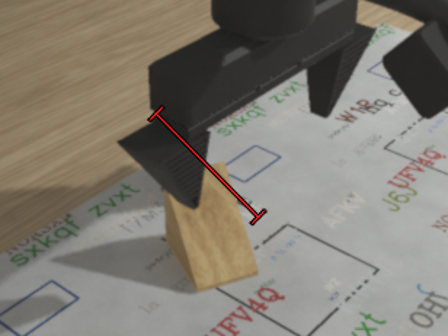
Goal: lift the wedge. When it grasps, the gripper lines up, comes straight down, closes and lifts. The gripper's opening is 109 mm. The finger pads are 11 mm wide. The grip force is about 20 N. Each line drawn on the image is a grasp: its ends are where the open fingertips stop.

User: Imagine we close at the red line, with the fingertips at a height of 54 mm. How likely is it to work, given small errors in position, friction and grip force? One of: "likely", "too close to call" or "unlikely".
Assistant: unlikely
